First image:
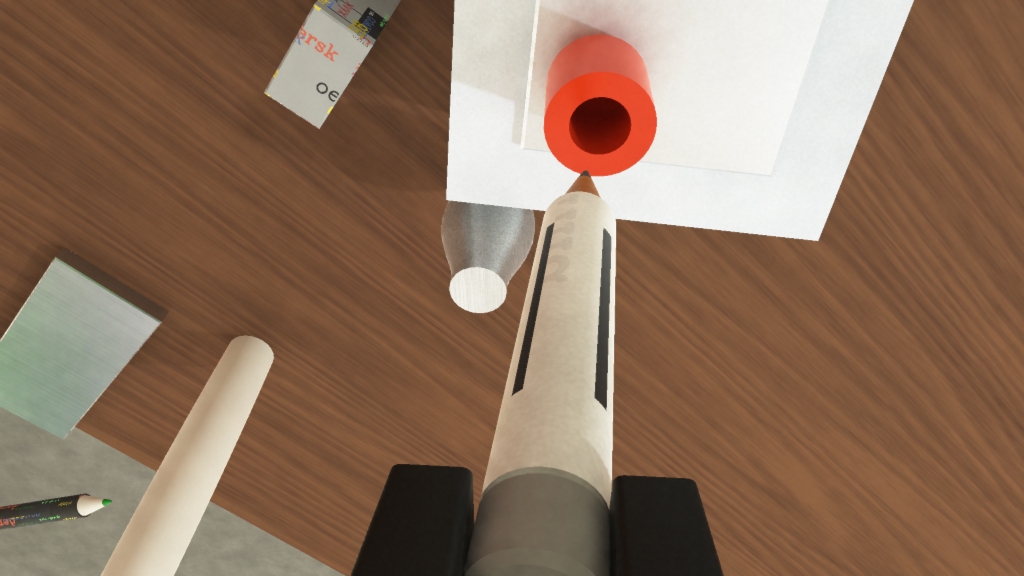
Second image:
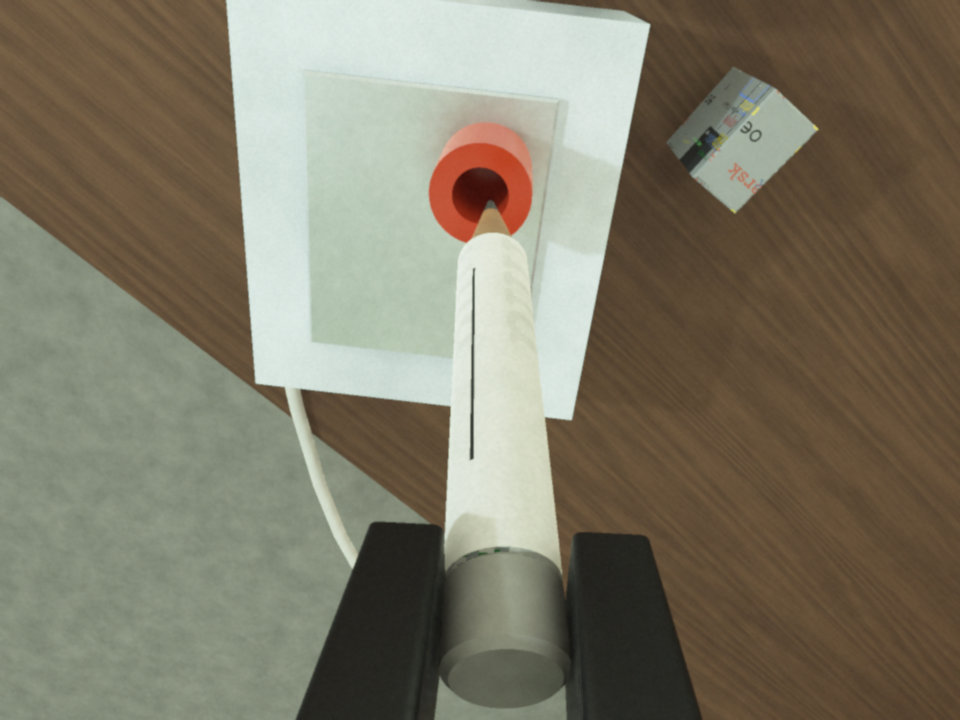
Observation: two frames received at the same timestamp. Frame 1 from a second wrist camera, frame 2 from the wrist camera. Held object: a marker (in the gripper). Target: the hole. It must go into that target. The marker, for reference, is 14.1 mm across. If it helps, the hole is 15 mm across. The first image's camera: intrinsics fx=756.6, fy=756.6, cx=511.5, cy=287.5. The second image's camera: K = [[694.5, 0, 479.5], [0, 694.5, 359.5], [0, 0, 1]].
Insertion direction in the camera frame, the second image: [0.06, -0.49, 0.87]
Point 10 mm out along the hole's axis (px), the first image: (601, 145)
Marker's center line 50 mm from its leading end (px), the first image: (573, 276)
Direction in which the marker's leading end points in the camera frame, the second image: [0.00, -0.61, 0.79]
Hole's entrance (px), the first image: (599, 126)
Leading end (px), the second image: (490, 203)
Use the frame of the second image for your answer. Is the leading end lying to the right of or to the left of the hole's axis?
Right
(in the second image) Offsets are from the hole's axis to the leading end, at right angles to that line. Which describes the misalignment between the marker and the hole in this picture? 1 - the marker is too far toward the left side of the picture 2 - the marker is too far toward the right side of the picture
2
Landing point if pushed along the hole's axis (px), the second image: (493, 183)
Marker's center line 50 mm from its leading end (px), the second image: (494, 322)
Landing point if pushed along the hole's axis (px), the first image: (584, 139)
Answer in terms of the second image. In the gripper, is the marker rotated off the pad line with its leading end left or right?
Left
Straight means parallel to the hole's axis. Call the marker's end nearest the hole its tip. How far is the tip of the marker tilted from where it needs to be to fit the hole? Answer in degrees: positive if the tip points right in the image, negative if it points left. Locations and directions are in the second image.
-5°
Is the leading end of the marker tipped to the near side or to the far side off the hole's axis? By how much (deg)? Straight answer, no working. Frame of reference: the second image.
Near side, 7°
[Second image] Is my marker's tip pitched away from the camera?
No.
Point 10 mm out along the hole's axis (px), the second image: (477, 207)
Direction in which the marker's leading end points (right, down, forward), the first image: [0.13, -0.48, 0.87]
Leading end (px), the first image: (585, 173)
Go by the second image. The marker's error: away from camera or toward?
Toward the camera.
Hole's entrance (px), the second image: (480, 195)
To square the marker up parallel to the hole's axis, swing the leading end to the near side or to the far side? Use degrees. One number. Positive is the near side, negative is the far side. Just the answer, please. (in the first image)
8
